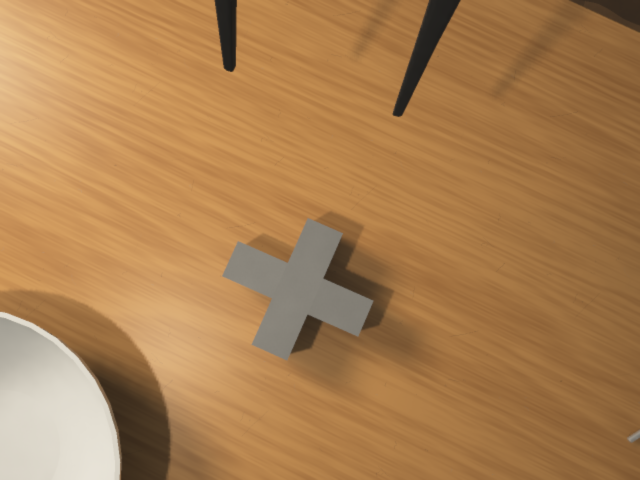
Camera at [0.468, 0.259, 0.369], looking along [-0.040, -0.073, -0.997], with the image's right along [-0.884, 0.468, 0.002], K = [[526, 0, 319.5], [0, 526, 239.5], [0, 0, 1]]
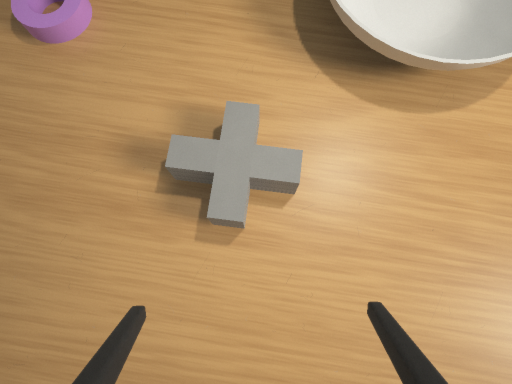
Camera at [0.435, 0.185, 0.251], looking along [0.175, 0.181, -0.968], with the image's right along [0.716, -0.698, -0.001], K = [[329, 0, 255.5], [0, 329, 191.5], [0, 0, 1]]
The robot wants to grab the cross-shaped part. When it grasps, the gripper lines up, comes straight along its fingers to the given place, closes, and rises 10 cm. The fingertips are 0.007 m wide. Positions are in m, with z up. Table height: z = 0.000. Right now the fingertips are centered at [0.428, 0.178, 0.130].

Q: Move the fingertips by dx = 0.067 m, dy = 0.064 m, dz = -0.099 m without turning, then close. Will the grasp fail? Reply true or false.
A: true

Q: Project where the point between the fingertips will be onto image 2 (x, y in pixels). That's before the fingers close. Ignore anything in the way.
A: [261, 159]

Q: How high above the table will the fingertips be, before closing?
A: 0.031 m
